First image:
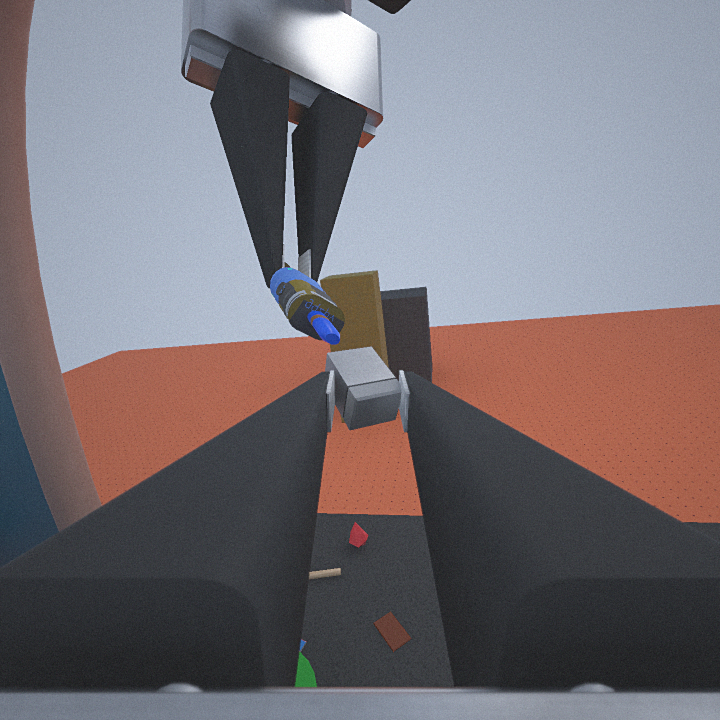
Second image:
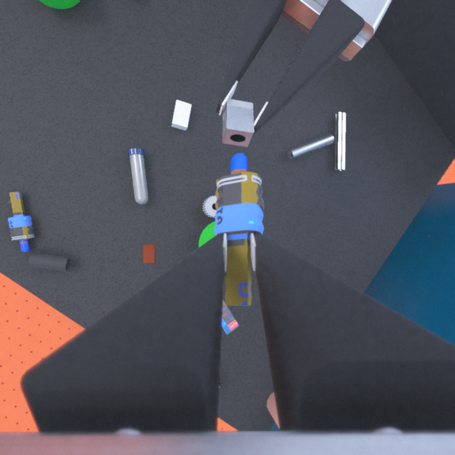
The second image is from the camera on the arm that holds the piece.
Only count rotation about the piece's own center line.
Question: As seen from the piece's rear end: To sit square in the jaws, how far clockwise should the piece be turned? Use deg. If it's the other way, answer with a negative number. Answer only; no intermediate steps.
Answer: 20
